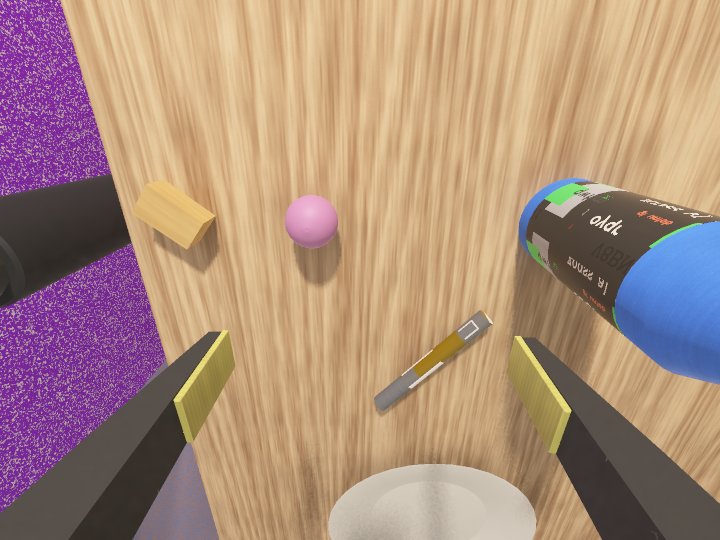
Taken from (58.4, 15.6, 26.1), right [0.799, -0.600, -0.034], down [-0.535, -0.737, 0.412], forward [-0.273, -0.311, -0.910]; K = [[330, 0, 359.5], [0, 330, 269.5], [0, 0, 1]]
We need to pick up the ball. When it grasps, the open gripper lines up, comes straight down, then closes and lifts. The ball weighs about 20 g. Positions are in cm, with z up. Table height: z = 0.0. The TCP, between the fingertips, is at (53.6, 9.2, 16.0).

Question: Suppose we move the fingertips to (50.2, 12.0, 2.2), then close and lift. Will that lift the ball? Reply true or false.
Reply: true
